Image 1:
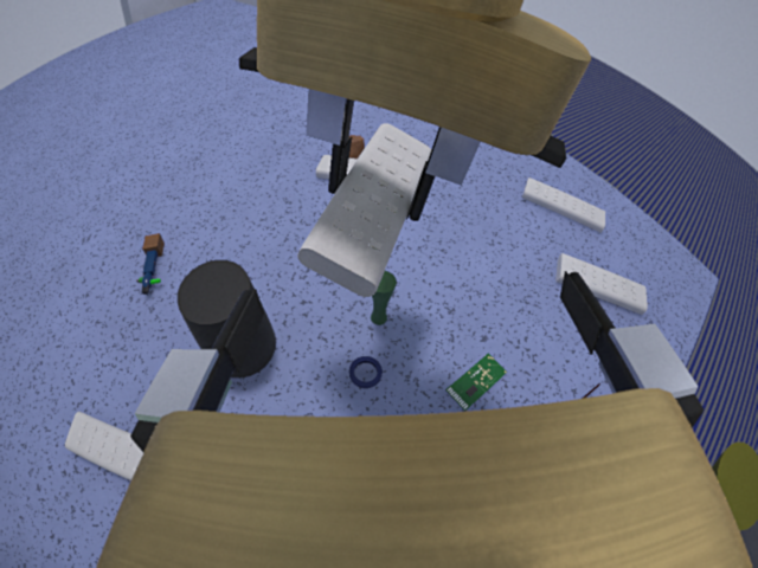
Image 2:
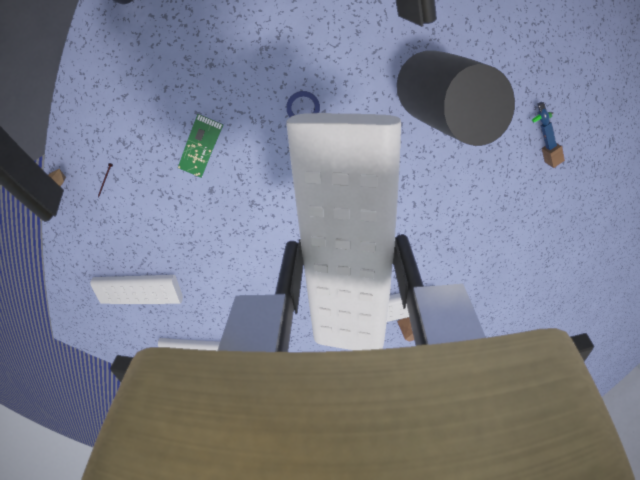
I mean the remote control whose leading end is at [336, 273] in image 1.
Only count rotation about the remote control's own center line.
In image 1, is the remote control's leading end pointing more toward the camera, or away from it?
Toward
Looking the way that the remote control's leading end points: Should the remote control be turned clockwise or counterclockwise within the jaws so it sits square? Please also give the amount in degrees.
14° clockwise
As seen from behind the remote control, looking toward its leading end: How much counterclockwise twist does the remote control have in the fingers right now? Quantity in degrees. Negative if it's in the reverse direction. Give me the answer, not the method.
+14
